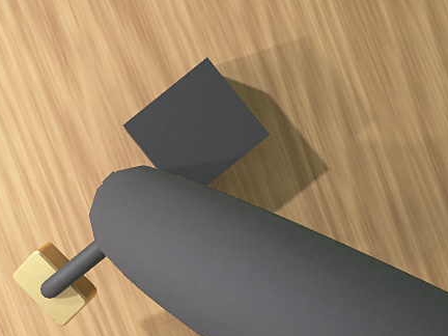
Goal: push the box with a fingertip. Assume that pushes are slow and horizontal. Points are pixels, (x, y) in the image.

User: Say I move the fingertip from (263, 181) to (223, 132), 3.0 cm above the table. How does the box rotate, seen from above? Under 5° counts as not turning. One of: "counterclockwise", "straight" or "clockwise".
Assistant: counterclockwise
